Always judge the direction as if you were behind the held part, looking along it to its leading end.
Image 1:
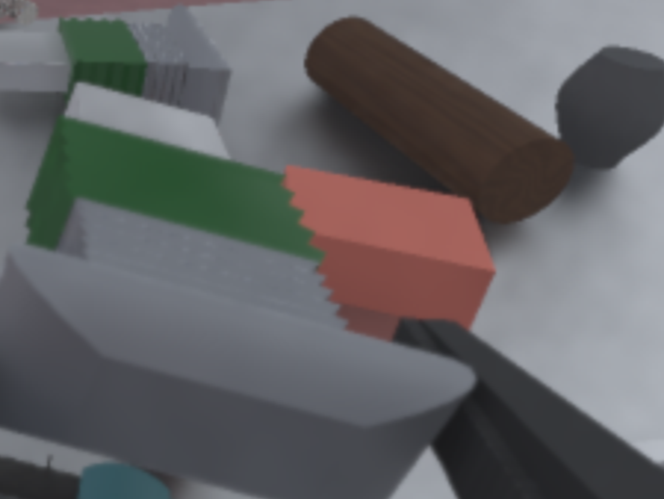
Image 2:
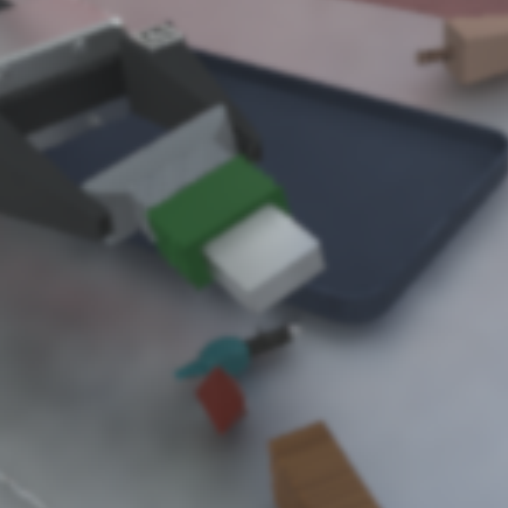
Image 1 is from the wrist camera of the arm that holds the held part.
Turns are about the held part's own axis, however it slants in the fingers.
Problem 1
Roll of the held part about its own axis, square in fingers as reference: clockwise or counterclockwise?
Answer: Clockwise
